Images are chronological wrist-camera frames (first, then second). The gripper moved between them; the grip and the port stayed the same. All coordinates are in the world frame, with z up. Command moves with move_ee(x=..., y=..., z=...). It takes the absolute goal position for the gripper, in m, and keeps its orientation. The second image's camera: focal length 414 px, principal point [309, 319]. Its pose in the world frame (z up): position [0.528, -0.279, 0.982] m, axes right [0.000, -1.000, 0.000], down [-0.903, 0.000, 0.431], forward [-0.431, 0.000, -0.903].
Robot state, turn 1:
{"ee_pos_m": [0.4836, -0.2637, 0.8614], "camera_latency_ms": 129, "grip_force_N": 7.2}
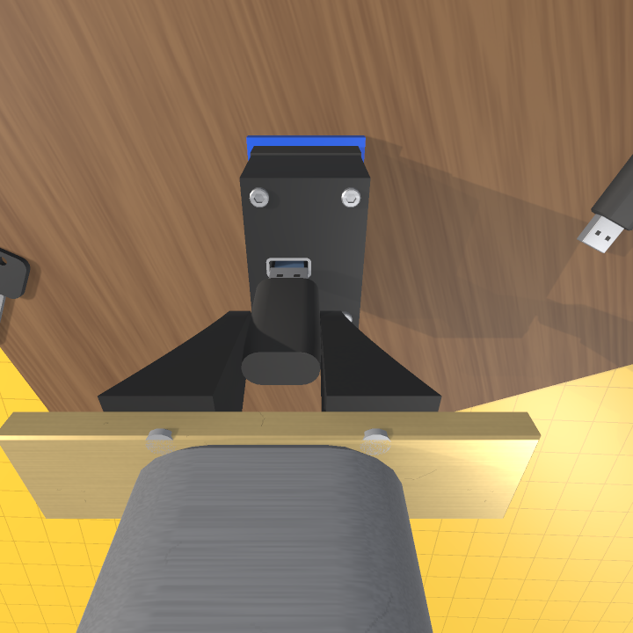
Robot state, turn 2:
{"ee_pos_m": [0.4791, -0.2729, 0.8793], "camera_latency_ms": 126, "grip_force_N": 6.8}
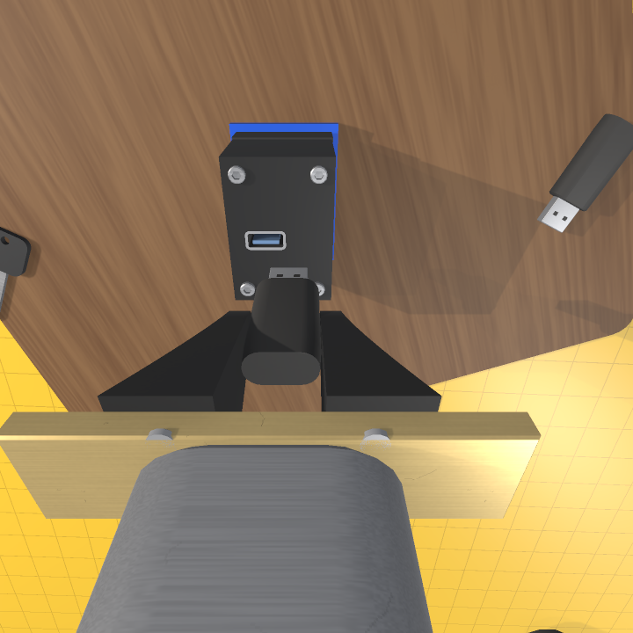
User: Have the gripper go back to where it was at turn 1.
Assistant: move_ee(x=0.4836, y=-0.2637, z=0.8614)
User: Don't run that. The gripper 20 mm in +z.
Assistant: move_ee(x=0.4791, y=-0.2729, z=0.8993)
